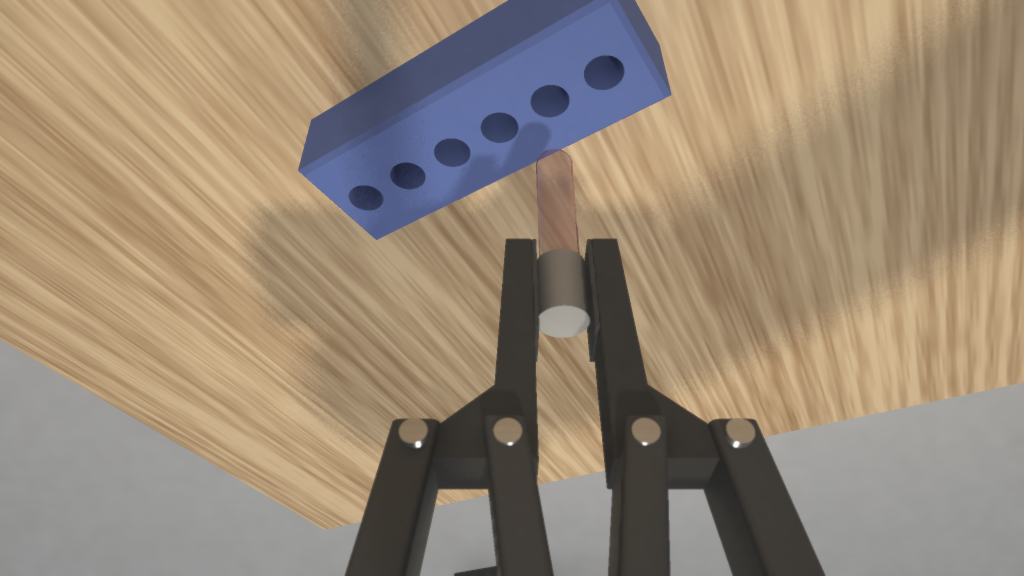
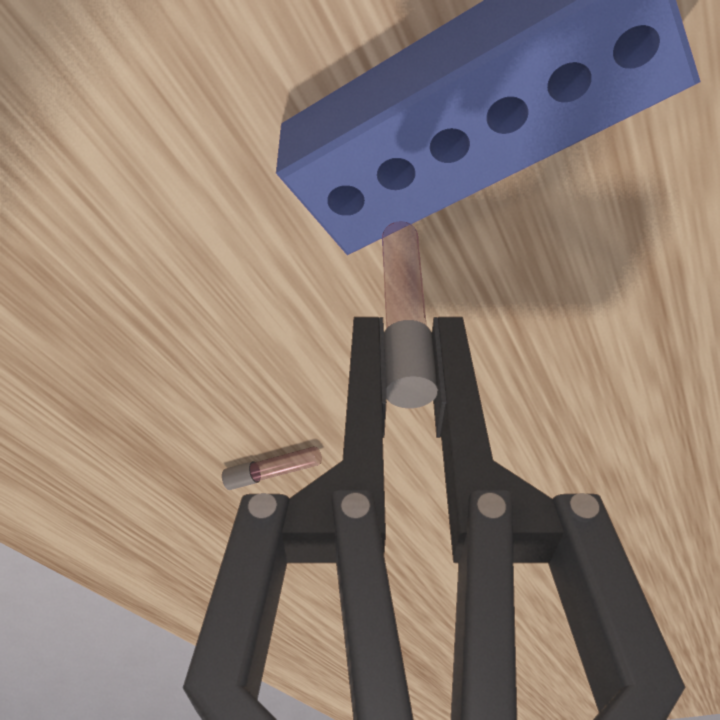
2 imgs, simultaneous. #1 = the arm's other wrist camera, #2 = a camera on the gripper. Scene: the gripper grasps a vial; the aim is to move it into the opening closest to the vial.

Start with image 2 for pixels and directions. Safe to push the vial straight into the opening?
Yes. It's lined up and straight, so slide it straight in.
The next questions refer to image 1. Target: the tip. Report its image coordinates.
(554, 161)
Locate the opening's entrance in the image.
(550, 101)
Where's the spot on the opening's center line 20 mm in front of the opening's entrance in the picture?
(553, 152)
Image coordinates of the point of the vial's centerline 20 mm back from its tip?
(557, 222)
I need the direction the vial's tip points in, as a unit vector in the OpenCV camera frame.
[0.01, -0.77, 0.64]
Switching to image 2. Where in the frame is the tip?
(399, 233)
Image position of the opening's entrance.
(396, 174)
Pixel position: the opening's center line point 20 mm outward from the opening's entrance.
(399, 225)
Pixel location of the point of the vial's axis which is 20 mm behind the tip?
(404, 294)
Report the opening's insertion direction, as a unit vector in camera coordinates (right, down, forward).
[0.00, -0.77, 0.64]
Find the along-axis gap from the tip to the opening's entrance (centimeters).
2.32 cm
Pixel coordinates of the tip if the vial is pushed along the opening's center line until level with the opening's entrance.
(396, 174)
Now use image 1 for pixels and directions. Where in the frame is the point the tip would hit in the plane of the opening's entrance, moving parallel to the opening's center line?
(550, 101)
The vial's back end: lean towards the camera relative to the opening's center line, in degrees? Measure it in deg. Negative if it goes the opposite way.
0
